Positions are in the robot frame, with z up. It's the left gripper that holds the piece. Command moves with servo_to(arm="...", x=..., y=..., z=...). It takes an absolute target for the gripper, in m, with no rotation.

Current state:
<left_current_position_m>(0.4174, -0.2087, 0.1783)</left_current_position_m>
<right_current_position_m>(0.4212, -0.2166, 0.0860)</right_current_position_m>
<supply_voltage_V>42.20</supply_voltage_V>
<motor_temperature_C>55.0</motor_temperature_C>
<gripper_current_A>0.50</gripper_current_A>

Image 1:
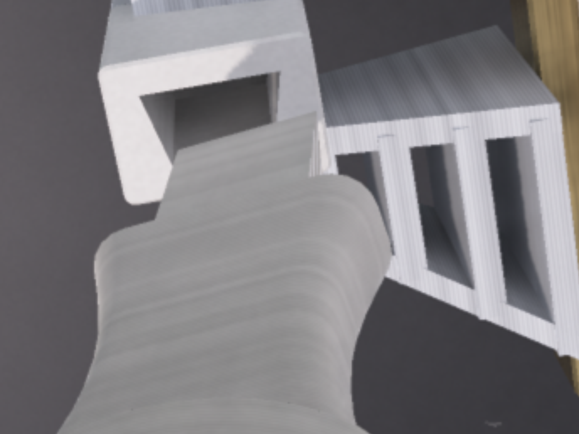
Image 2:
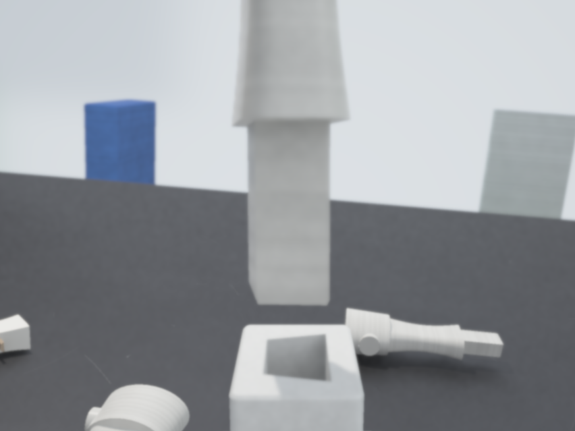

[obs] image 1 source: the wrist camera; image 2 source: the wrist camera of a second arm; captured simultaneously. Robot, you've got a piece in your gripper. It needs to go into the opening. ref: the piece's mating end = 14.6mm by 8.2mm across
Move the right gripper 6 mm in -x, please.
servo_to(arm="right", x=0.4152, y=-0.2166, z=0.0860)
